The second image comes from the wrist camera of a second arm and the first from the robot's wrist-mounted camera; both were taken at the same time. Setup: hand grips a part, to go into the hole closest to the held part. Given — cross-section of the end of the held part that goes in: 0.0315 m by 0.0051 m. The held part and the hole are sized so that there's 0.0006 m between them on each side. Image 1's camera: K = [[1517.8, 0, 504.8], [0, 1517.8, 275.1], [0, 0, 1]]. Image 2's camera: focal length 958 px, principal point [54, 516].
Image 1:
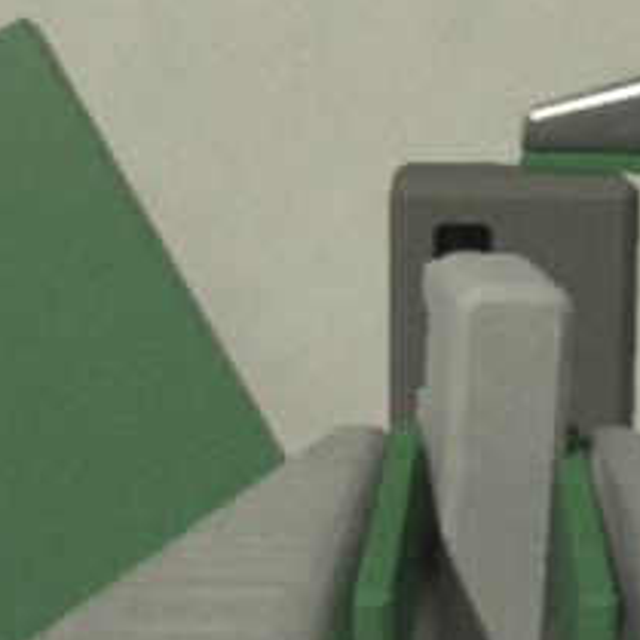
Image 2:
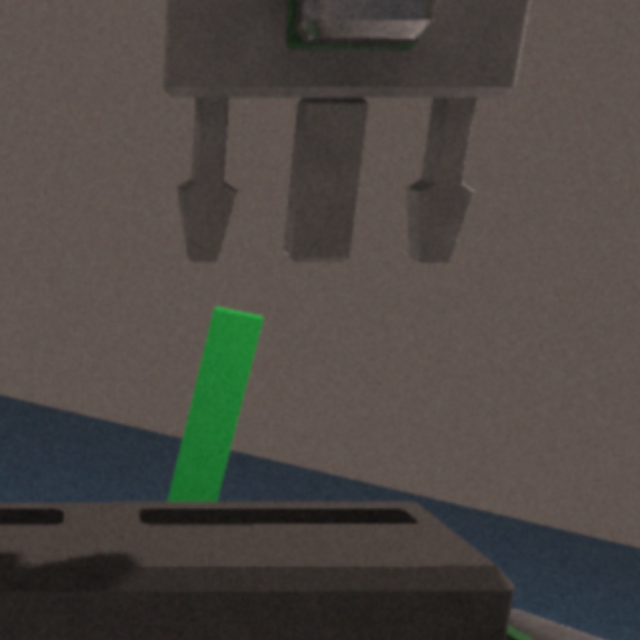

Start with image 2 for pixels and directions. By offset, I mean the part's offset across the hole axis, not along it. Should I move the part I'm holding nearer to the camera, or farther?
I should move it nearer.
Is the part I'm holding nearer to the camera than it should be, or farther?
It's farther than it should be.
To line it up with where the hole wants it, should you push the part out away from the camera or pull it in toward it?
Pull in
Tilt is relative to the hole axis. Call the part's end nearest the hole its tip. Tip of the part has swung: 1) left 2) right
1
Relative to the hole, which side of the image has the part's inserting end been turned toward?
Left
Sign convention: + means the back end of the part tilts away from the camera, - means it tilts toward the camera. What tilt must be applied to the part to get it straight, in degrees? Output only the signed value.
+6
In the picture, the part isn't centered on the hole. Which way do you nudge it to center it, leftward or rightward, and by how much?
Leftward, 2.2 mm
